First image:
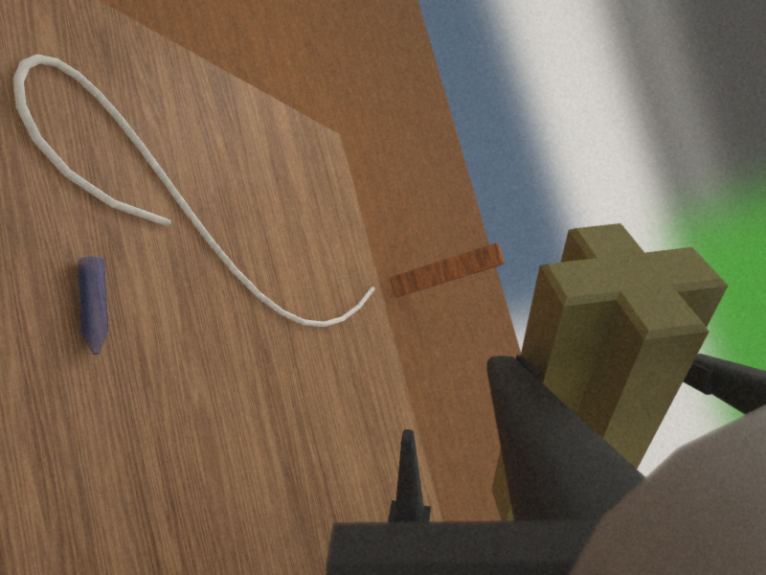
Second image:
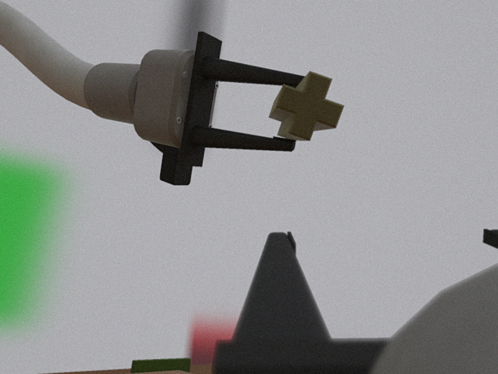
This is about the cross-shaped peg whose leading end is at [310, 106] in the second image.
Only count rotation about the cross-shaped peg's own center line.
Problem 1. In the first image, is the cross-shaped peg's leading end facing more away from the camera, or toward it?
Away
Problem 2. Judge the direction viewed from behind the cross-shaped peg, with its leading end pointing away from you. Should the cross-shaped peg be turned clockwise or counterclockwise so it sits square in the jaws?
Clockwise
